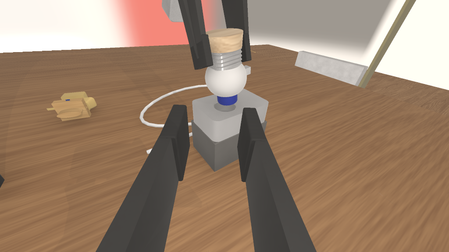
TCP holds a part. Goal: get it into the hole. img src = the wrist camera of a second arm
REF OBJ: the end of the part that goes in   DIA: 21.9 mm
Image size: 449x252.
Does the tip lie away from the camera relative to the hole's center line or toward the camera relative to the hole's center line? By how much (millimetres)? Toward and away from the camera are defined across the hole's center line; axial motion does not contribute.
Hard to tell from this view: probably between 0 mm and 10 mm away. A closer look or another angle would help.
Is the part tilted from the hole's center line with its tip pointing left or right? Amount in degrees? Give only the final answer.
right, 7 degrees
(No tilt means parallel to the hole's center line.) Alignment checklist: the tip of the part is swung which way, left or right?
right
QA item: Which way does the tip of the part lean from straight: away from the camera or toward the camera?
The tip leans 5° away from the camera.
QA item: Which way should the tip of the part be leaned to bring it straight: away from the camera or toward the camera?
The tip should be leaned 5° toward the camera.
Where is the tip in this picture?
(227, 100)
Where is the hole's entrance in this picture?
(224, 106)
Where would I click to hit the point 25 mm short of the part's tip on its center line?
(226, 78)
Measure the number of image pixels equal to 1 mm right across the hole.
0.9
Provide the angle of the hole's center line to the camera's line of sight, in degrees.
61 degrees
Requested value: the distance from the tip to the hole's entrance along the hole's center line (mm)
6 mm
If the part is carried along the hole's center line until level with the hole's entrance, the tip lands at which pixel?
(227, 105)
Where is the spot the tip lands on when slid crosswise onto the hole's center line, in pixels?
(225, 100)
